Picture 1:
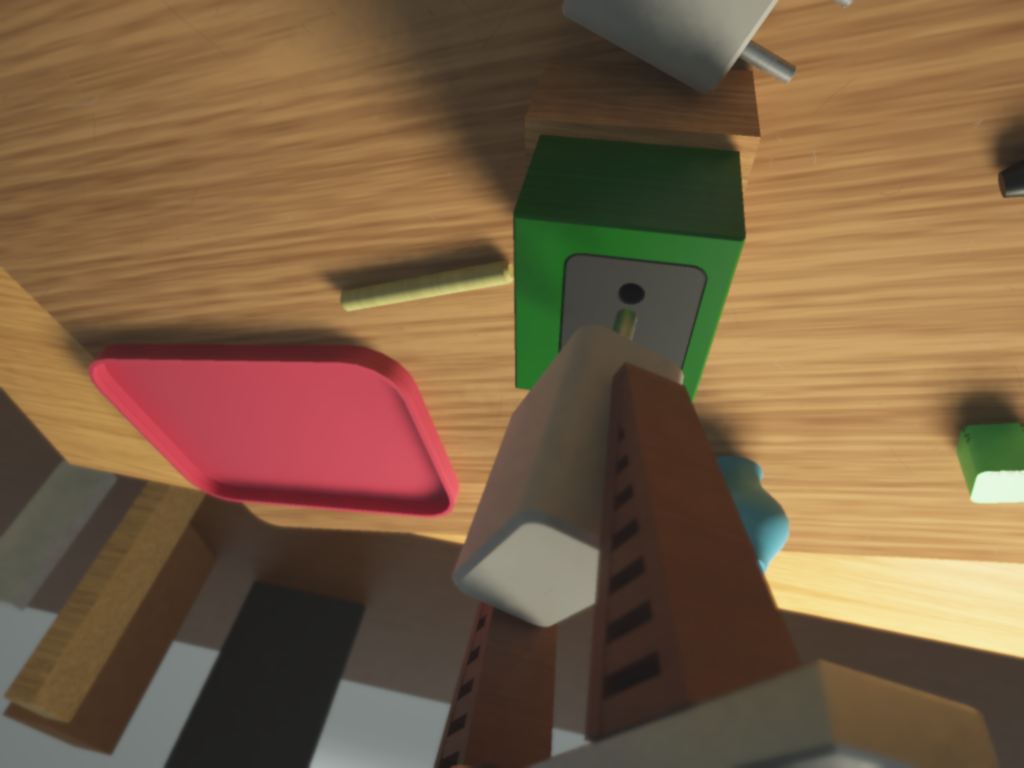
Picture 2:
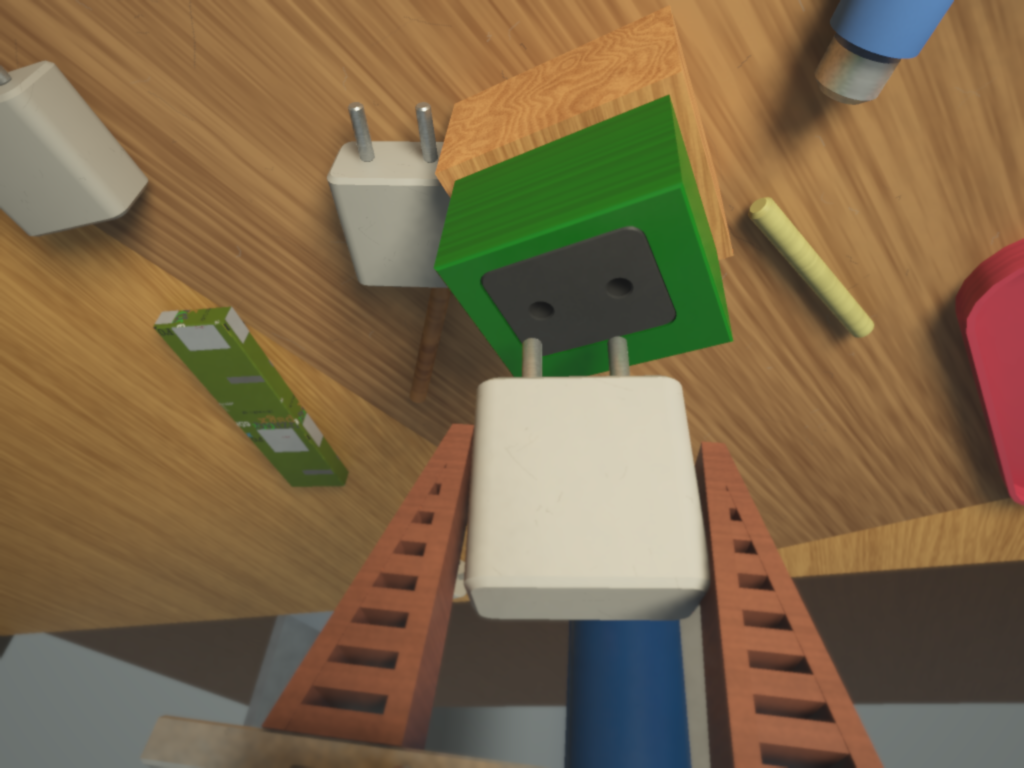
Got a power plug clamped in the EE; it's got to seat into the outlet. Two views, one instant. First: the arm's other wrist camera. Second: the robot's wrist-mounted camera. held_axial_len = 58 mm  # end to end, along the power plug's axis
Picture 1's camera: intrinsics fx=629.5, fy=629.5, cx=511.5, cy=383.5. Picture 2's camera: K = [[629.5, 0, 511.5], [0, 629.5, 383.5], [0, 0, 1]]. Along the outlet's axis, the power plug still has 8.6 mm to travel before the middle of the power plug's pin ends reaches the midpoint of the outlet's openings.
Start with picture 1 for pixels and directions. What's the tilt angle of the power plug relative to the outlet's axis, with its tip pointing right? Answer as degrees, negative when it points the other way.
5
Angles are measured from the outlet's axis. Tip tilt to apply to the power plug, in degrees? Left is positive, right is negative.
+5°
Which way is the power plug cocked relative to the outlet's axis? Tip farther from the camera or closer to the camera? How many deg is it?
1 degree closer
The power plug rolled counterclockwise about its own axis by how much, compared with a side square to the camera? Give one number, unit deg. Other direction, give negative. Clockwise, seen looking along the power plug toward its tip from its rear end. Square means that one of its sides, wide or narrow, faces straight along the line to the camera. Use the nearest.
-18
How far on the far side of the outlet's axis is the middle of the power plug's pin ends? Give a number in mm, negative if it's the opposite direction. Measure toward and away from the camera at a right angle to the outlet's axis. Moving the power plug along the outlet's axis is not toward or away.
-2.7
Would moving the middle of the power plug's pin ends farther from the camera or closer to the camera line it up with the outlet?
Farther
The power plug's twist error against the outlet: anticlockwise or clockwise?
The twist error is clockwise.
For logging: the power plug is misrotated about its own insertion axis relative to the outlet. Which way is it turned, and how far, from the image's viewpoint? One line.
clockwise 23 degrees
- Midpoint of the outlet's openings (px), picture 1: [625, 324]
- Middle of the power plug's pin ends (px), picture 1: [605, 340]
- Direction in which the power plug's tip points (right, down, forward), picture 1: [0.28, -0.74, 0.61]
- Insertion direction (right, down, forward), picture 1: [0.20, -0.74, 0.64]
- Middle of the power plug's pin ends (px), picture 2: [574, 341]
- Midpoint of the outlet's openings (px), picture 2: [579, 300]
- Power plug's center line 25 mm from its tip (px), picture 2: [578, 438]
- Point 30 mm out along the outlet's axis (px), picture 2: [576, 404]
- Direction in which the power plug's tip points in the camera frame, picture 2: [0.02, -0.82, 0.57]
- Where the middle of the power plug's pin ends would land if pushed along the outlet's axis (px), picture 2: [575, 314]
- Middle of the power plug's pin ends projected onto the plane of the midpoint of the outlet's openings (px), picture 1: [609, 314]
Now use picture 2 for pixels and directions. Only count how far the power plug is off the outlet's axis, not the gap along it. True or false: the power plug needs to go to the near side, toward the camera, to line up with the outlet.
True
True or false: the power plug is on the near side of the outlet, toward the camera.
False
